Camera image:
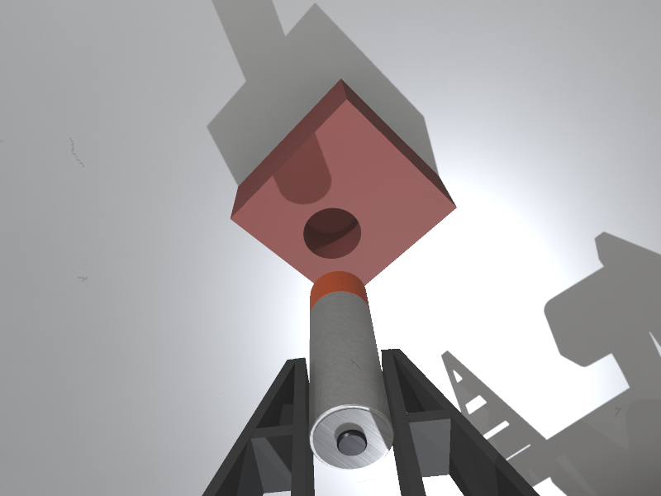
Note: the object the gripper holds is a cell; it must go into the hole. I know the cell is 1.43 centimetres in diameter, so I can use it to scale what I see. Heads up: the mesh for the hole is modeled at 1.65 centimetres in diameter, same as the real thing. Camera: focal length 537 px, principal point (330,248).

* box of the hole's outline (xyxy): [303, 208, 361, 258]
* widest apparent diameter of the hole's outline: 58 px
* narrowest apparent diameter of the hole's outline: 50 px
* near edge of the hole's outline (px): (329,208)
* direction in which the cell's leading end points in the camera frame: [-0.03, -0.40, 0.92]
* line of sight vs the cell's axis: 29 deg
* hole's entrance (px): (332,234)
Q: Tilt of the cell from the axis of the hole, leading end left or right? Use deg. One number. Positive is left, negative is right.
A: 0
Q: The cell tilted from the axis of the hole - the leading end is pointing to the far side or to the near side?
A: far side
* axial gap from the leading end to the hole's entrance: 23 mm
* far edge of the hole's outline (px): (334,258)
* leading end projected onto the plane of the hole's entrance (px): (333,248)
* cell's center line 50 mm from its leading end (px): (351,439)
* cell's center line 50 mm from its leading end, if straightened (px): (356,465)
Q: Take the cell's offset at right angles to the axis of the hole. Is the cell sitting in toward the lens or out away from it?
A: out
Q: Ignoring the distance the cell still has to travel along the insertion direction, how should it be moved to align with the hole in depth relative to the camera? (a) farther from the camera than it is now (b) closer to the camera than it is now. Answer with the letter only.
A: b
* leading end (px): (338,295)
